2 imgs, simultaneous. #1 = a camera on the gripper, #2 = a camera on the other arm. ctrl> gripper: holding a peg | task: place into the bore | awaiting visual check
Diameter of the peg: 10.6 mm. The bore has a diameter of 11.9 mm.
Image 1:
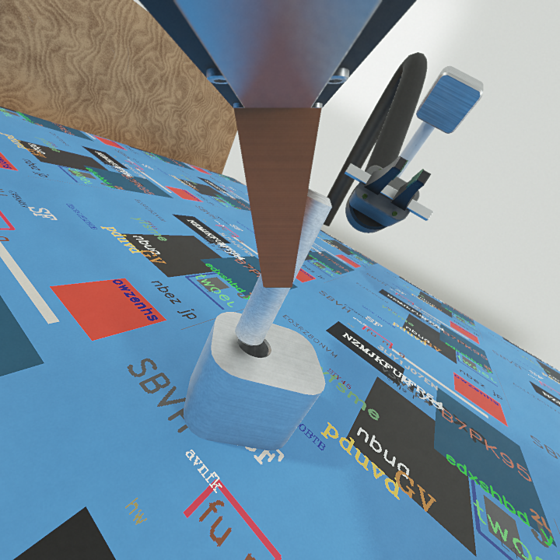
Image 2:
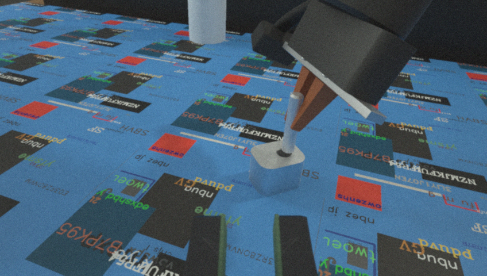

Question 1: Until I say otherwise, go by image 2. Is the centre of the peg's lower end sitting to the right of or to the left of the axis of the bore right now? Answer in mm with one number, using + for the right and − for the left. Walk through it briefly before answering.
Tip at (287, 151), bore at (283, 152)
Gap along the axis ≈ 1.2 mm
Pushed straight in, it lands at (287, 152)
Its miss has a component of 3.3 px to the right
Scale that way ≈ 1.18 px/mm
Offset = 3.3 / 1.18 = 2.8 mm
Answer: 2.8
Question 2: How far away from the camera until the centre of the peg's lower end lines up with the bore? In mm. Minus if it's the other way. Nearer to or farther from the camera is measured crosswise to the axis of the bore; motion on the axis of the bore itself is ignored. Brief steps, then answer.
Image 2: tip at (287, 151), bore at (283, 152)
Image 1: tip at (247, 338), bore at (254, 344)
Let g be the gap along the axis, d the offset away from image 2's camera, and s the offset to the right in image 2
s ≈ 2.8 mm
In image 2 it looks 1.7 mm out along the axis: 0.81 g + 0.58 d = 1.7
In image 1 it looks 0.7 mm out along the axis: 0.82 g - 0.56 d + 0.14 s = 0.7
Solving: g = 1.2 mm, d = 1.2 mm
Answer: -1.2
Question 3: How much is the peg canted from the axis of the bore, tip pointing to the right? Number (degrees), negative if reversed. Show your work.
Tip at (287, 151)
50 mm back along its center line: (296, 98)
If it were straight, that would be at (295, 98)
The difference has a component of 1.0 px to the right
At about 1.32 px/mm, that's 1.0 / 1.32 = 0.8 mm
Its rear end leans asin(0.8 / 50) = 1° that way, so its tip points to the left
Answer: -1
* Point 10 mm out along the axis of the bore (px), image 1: (265, 322)
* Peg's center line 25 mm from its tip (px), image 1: (276, 278)
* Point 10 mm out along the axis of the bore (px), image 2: (285, 142)
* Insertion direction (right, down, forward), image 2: [-0.04, 0.83, 0.56]
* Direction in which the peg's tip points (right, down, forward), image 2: [-0.06, 0.83, 0.56]
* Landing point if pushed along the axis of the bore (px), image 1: (246, 340)
